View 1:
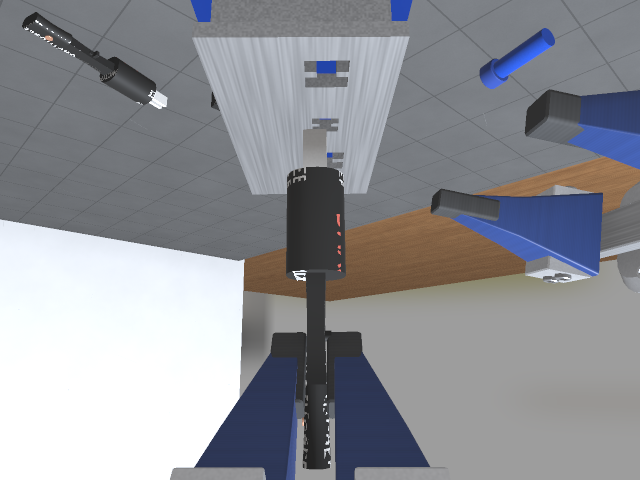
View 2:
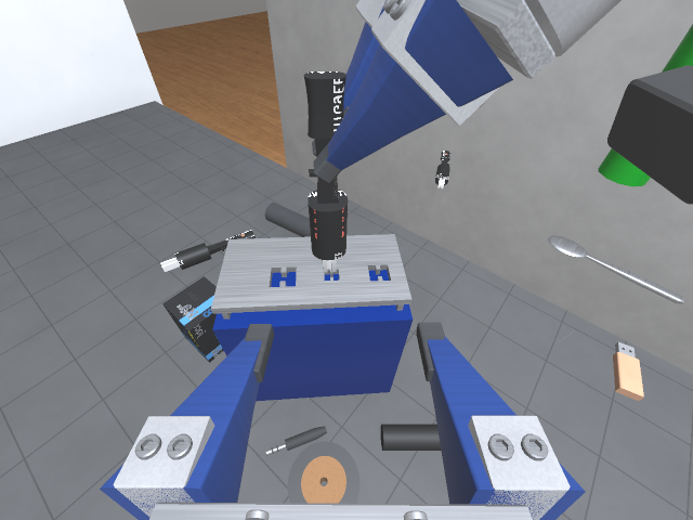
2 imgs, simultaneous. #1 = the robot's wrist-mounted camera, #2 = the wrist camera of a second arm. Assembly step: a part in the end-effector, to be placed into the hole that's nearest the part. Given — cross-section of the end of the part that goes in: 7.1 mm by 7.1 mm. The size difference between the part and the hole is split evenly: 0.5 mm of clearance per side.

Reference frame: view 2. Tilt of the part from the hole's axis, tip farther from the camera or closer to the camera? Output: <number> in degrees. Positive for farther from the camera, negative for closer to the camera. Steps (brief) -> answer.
Tip at (329, 267)
50 mm back along its center line: (327, 189)
If it were straight, that would be at (327, 189)
The difference has a component of 0.0 px farther from the camera
At about 1.35 px/mm, that's 0.0 / 1.35 = 0.0 mm
Its rear end leans asin(0.0 / 50) = 0° that way
Final answer: 0
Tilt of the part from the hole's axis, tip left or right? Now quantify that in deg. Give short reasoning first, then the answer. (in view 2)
Tip at (329, 267)
50 mm back along its center line: (327, 189)
If it were straight, that would be at (327, 189)
The difference has a component of 0.0 px right
At about 2.33 px/mm, that's 0.0 / 2.33 = 0.0 mm
Its rear end leans asin(0.0 / 50) = 0° that way
Final answer: 0°
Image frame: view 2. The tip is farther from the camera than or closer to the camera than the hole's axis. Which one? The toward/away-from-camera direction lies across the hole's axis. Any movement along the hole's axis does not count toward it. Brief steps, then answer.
View 2: tip at (329, 267), hole at (331, 274)
View 1: tip at (315, 134), hole at (325, 125)
Let g be the gap along the axis, d the offset away from view 2's camera, and s the offset to the right in view 2
s ≈ -1.2 mm
In view 2 it looks 4.0 mm out along the axis: 0.65 g + 0.76 d = 4.0
In view 1 it looks 2.8 mm out along the axis: 0.87 g - 0.02 d - 0.48 s = 2.8
Solving: g = 2.6 mm, d = 3.0 mm
Final answer: farther
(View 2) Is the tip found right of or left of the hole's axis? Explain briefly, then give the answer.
Tip at (329, 267), hole at (331, 274)
Gap along the axis ≈ 2.6 mm
Pushed straight in, it lands at (329, 270)
Its miss has a component of 2.2 px left
Scale that way ≈ 1.83 px/mm
Offset = 2.2 / 1.83 = 1.2 mm
Final answer: left
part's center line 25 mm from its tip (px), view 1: (315, 210)
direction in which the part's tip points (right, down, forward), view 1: [-0.01, -0.97, 0.26]
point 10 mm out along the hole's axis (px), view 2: (331, 262)
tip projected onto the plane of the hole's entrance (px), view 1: (315, 126)
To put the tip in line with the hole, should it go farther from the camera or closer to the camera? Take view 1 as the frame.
closer
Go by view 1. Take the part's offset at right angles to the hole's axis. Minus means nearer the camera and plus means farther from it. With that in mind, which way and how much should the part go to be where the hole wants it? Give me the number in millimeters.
-1.1 mm
